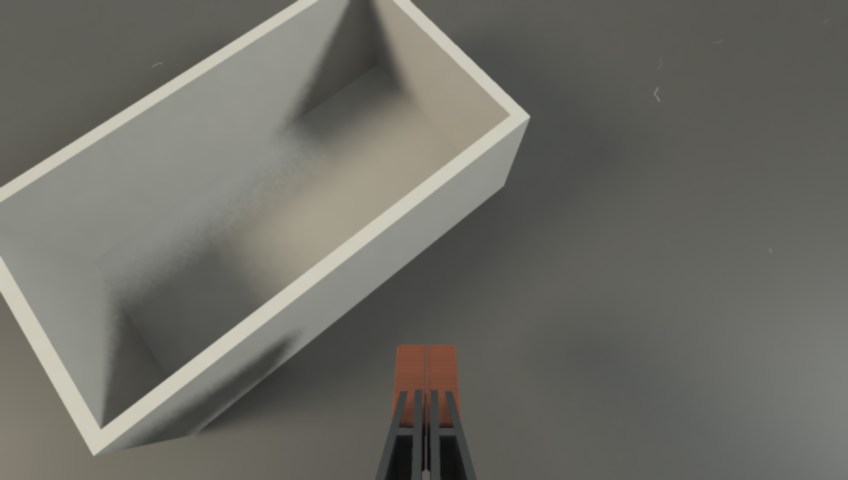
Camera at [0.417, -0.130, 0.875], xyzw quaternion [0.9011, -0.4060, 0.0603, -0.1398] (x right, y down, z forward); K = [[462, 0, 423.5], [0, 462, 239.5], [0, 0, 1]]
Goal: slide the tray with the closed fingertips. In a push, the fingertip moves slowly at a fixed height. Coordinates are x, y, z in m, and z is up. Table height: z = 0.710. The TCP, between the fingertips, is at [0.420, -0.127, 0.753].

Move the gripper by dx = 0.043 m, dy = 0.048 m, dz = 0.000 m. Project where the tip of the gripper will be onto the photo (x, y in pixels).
[400, 143]

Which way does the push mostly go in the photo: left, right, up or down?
up

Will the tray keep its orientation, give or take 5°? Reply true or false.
false
